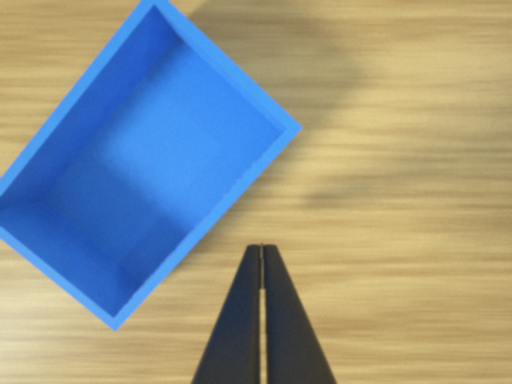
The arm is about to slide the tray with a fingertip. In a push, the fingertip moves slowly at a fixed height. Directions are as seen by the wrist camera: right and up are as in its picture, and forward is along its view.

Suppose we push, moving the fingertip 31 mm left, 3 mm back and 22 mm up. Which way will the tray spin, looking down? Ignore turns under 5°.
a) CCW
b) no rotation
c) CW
b

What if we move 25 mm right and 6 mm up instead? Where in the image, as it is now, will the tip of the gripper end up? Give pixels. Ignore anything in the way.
(322, 233)
